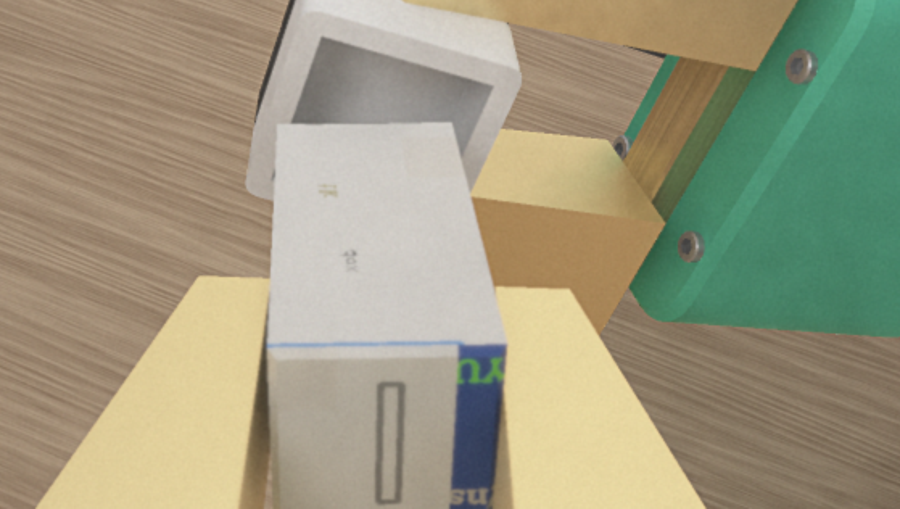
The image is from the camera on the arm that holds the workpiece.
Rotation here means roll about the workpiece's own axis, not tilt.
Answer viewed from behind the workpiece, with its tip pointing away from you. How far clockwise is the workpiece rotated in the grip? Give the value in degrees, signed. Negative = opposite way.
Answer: 0
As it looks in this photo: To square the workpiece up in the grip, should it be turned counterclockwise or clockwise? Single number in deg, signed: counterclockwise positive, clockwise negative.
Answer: 0
